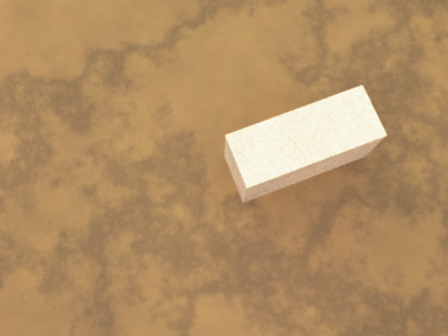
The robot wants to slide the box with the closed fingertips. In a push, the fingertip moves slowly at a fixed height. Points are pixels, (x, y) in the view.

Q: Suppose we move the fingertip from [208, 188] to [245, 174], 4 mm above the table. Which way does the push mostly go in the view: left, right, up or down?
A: right

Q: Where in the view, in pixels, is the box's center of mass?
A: [300, 146]

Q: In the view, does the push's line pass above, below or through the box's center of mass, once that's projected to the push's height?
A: Through it

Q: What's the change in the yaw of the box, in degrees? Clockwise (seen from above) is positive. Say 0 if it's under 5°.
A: 0
